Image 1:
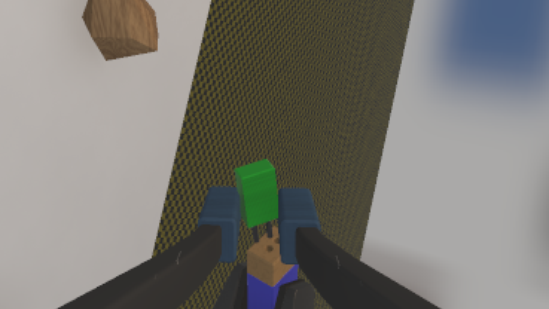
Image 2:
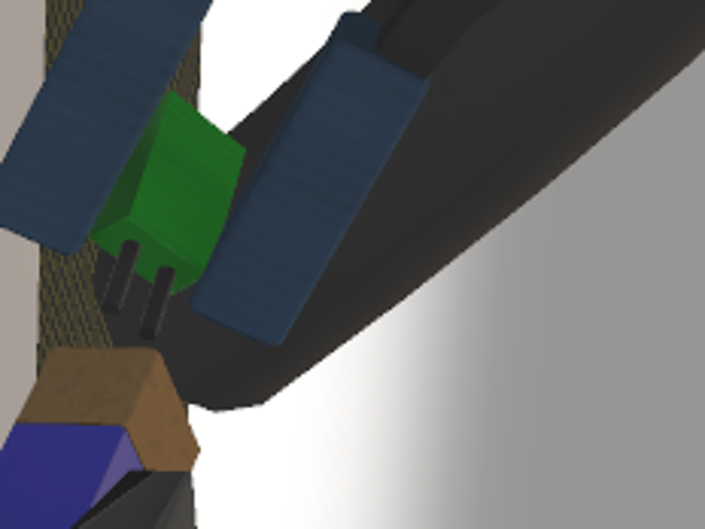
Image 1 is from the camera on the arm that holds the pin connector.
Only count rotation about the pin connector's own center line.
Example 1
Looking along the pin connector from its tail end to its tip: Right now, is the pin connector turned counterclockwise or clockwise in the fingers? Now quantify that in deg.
23° counterclockwise
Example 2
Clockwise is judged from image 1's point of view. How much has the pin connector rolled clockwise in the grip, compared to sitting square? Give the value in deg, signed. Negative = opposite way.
-23
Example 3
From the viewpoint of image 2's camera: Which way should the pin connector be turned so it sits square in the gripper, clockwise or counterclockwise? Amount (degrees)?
23° counterclockwise
